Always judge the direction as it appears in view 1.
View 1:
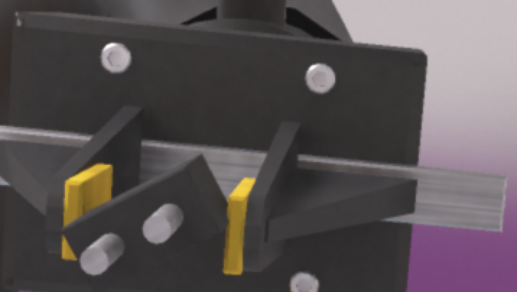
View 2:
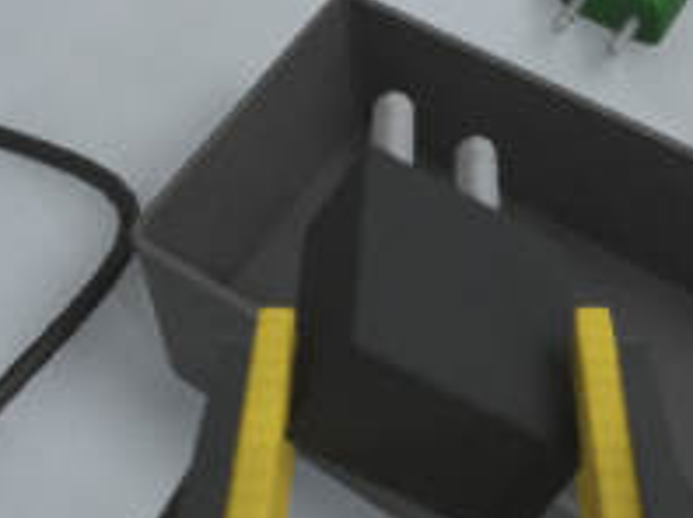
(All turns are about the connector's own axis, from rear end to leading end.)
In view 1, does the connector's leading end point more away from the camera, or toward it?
toward

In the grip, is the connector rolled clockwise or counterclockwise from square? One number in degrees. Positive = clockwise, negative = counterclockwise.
-31.9

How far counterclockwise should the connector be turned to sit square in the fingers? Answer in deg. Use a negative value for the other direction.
-31.9
